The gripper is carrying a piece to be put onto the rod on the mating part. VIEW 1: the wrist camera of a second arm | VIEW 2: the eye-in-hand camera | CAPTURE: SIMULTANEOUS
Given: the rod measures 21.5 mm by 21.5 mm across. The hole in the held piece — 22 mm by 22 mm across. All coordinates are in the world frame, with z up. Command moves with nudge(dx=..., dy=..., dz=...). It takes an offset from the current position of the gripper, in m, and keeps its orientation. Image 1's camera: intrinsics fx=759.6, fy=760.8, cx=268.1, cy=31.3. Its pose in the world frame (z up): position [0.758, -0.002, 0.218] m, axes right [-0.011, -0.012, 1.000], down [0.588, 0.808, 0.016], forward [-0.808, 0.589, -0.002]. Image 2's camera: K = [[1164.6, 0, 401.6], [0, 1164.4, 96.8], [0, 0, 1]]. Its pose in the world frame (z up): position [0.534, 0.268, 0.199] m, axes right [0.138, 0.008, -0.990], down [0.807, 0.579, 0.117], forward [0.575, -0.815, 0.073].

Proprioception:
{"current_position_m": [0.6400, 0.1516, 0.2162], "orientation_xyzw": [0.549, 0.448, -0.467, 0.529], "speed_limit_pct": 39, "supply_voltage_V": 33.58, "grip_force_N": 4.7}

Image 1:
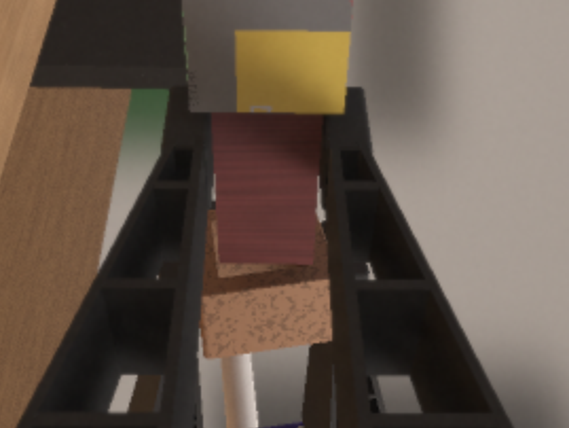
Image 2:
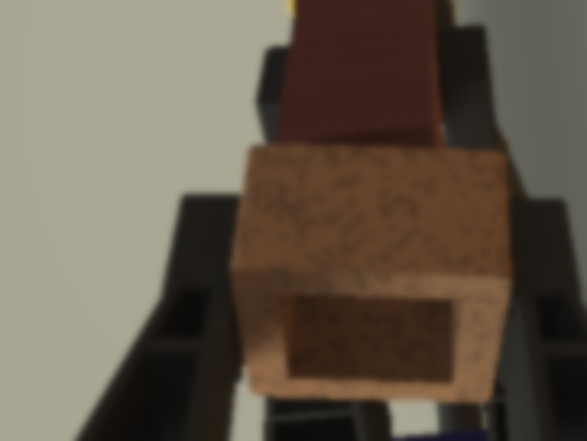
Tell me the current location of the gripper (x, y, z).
[0.6400, 0.1516, 0.2162]
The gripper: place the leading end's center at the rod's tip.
nudge(dx=0.0006, dy=-0.0066, dz=0.0017)
